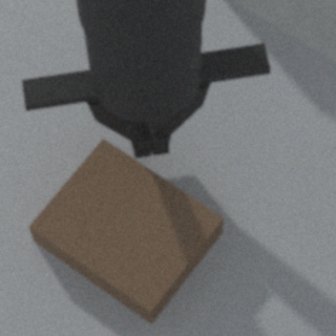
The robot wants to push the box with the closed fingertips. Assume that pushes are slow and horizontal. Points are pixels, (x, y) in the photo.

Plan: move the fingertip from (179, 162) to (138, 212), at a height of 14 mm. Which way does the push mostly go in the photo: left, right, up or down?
down

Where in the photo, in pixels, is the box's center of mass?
(126, 229)

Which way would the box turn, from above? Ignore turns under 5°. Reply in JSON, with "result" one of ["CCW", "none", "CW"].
{"result": "none"}
